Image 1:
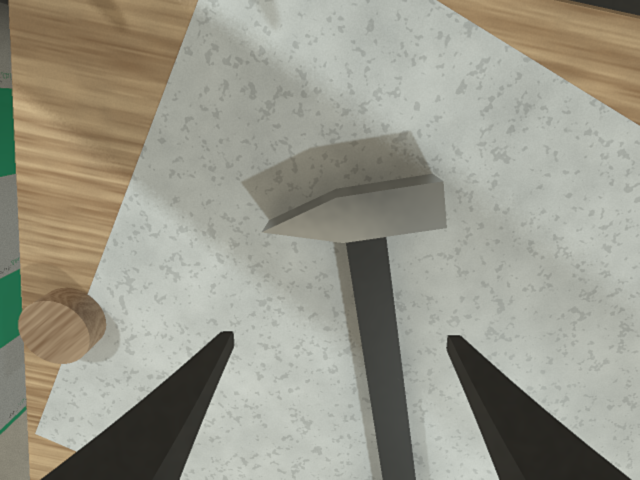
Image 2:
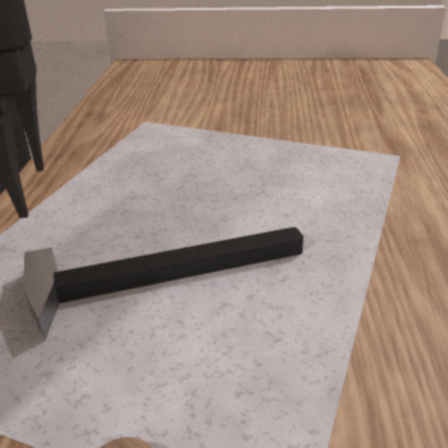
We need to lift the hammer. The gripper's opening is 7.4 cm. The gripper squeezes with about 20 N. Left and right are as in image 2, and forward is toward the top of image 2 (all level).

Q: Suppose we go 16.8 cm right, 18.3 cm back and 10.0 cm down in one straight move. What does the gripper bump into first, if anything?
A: Nothing
